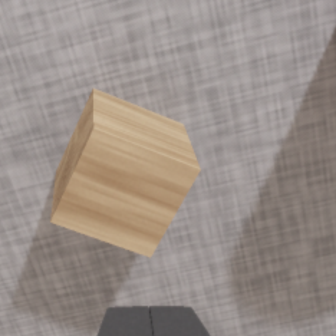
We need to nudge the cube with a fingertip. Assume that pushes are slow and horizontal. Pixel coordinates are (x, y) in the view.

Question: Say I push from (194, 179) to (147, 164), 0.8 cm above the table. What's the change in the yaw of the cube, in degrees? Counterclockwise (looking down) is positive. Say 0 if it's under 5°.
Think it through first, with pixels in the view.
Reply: In the view, it goes mostly left.
The center of mass is at (121, 170). Projected to the push's height, it's at (119, 154).
The push's line passes through the center of mass.
Pushing left, through the center of mass, slides it with almost no turn.
Answer: 0
